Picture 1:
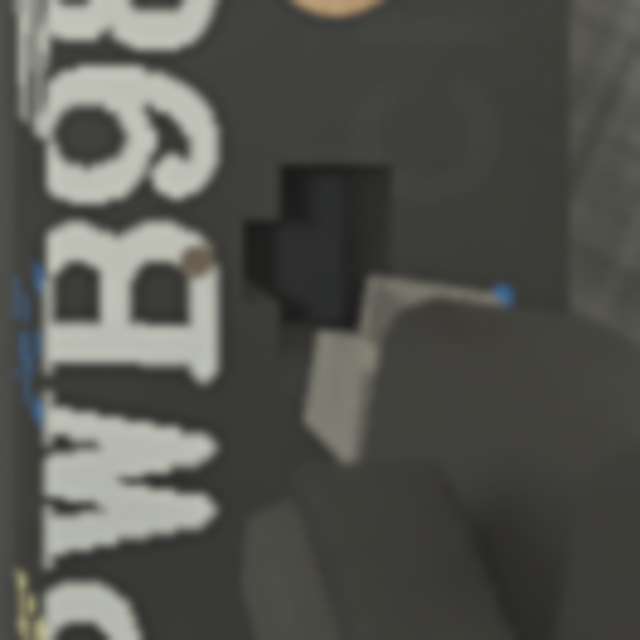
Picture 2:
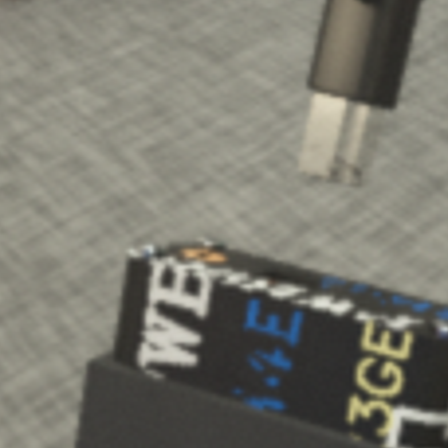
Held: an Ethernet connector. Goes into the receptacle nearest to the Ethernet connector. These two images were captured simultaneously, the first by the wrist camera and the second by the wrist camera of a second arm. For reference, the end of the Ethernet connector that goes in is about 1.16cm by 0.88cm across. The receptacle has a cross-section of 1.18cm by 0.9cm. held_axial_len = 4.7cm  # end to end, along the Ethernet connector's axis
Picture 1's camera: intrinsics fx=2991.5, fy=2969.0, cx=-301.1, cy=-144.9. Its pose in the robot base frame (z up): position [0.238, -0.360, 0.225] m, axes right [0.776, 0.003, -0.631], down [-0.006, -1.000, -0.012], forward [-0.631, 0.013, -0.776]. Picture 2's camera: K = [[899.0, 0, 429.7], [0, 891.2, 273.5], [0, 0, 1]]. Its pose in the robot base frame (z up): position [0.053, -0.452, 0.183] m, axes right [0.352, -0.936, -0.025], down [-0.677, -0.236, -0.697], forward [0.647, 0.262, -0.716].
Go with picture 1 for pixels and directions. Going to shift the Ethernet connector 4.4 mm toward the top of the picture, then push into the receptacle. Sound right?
Not yet. Swing the Ethernet connector's rear end 2 degrees toward the top of the picture, pivoting on its tip. Turn it 9 degrees anticlockwise, as seen from its rear end. Then make that move, and push it straight in.
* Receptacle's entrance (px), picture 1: [336, 261]
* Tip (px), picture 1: [412, 390]
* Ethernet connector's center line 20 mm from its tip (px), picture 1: [518, 477]
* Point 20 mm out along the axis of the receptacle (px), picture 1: [412, 307]
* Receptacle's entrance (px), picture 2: [291, 278]
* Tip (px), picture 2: [332, 179]
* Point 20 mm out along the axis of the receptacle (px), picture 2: [310, 176]
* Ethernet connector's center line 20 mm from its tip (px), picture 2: [357, 73]
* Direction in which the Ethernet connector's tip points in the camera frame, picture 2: [-0.24, 0.96, 0.15]
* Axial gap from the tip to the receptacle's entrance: 20.3 mm
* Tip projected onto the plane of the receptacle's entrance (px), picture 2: [312, 284]
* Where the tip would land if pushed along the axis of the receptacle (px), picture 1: [334, 334]
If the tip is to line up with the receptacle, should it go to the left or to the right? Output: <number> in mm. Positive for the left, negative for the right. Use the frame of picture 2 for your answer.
+4.0
